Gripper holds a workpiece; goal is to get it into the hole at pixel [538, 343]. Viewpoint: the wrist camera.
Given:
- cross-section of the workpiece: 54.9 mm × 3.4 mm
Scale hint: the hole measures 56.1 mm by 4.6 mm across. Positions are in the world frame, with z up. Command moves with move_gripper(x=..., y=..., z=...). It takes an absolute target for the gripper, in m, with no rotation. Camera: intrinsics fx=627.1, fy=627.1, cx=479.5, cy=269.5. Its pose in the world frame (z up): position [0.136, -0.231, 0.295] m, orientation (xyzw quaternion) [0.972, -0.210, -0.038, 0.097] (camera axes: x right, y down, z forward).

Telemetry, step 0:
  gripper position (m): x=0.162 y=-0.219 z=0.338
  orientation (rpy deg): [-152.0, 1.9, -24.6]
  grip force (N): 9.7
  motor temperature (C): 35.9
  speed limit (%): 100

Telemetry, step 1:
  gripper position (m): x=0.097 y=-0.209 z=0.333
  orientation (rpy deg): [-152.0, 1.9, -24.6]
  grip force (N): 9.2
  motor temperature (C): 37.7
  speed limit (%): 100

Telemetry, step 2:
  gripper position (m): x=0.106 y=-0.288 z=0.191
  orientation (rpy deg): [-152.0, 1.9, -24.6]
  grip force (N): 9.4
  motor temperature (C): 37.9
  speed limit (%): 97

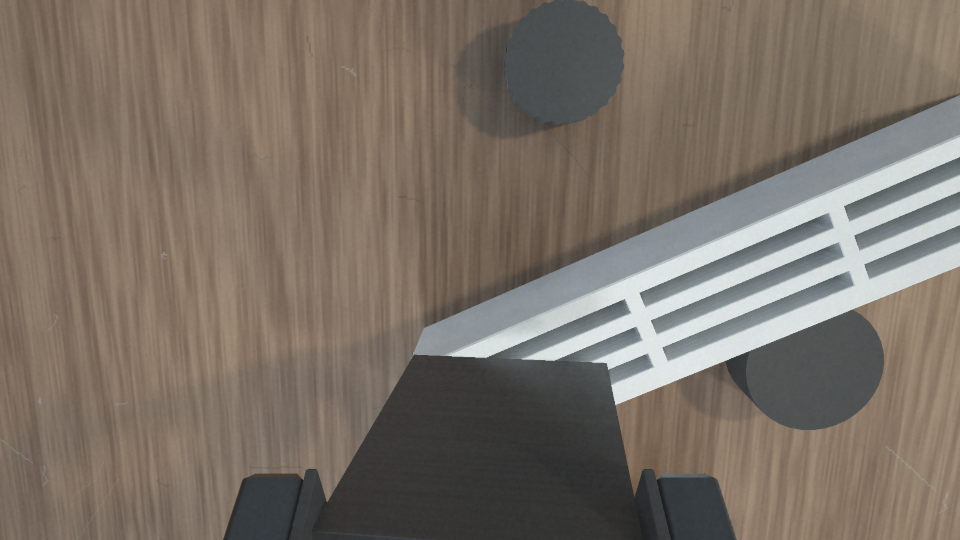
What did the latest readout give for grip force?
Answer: 9.4 N
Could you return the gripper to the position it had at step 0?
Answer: move_gripper(x=0.162, y=-0.219, z=0.338)
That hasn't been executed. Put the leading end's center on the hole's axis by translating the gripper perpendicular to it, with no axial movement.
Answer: move_gripper(x=0.116, y=-0.288, z=0.191)
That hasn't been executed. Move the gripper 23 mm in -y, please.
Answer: move_gripper(x=0.106, y=-0.311, z=0.191)
